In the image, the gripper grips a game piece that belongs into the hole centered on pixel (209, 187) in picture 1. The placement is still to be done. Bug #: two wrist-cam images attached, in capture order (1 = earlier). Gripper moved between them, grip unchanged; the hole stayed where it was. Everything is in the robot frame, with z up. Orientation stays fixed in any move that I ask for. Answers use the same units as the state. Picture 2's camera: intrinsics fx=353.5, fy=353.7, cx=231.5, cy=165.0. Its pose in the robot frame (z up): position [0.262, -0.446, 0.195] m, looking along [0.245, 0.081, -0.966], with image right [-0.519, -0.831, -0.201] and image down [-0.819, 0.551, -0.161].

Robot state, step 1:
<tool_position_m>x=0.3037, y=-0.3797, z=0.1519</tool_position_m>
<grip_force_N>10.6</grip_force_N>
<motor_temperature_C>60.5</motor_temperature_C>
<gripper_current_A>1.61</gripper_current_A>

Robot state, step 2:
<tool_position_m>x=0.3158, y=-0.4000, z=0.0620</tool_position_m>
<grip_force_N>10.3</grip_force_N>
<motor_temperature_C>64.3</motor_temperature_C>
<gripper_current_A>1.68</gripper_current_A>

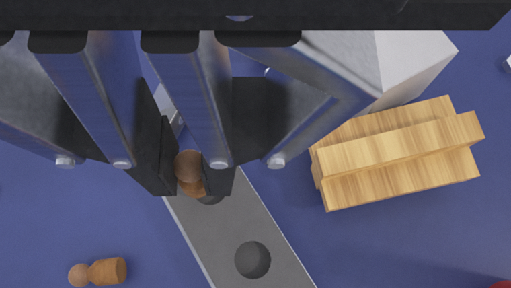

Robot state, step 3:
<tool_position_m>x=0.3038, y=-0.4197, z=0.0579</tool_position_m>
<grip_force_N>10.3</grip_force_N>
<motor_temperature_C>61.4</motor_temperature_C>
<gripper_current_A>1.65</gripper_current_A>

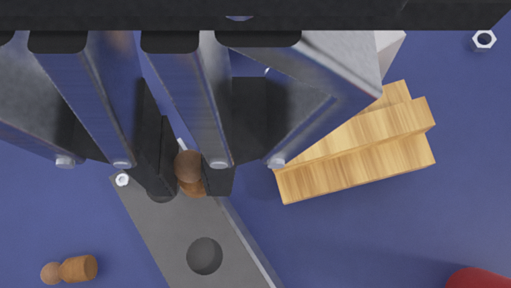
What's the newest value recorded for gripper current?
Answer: 1.65 A
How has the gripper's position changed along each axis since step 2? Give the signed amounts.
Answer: x=-0.0120, y=-0.0197, z=-0.0041
